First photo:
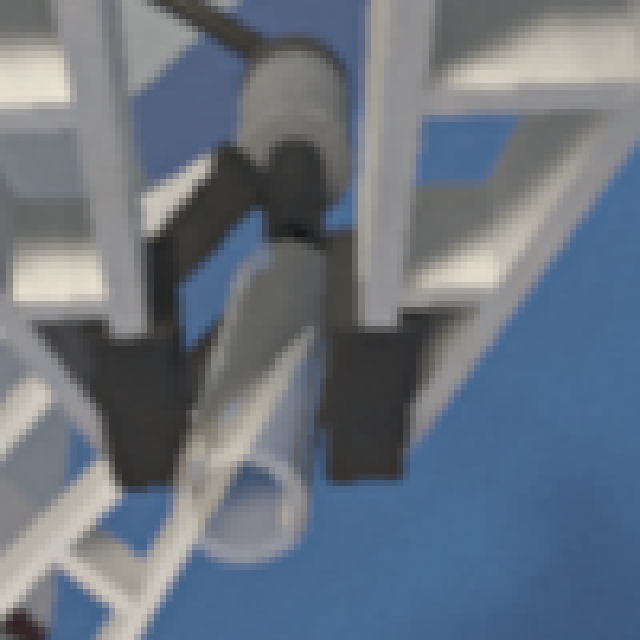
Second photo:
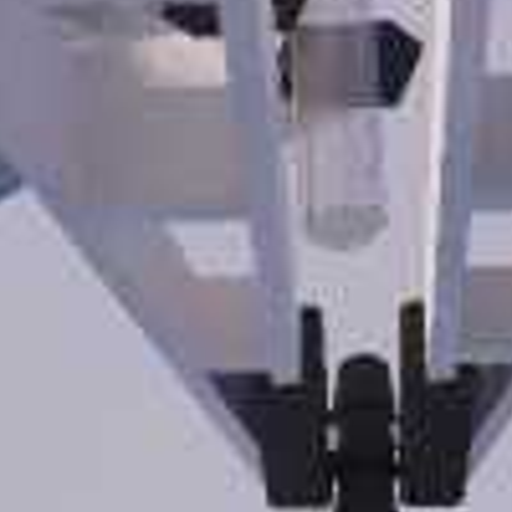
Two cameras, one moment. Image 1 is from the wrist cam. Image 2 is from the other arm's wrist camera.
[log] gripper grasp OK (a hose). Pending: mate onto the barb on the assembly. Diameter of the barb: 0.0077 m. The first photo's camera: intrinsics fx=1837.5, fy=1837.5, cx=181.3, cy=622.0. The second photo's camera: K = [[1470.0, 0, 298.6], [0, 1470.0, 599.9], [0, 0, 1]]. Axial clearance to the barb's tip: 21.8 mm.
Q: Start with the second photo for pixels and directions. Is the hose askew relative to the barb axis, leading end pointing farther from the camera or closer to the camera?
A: Farther
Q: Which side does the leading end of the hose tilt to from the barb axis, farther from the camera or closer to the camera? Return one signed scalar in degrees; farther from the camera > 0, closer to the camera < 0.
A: 6
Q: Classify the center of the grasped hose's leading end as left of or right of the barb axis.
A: Left
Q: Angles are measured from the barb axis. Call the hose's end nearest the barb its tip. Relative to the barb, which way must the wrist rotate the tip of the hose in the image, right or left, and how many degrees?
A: Left, 2 degrees
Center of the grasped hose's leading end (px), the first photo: (289,291)
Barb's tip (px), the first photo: (294,244)
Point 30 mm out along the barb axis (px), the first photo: (293,348)
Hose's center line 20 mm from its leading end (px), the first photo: (268,380)
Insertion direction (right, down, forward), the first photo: [0.05, -0.51, 0.86]
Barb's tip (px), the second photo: (363,368)
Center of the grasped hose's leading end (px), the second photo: (343,226)
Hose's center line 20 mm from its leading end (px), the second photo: (336,91)
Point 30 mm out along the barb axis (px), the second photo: (359,164)
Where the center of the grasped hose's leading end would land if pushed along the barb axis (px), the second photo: (344,377)
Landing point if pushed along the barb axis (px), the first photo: (290,221)
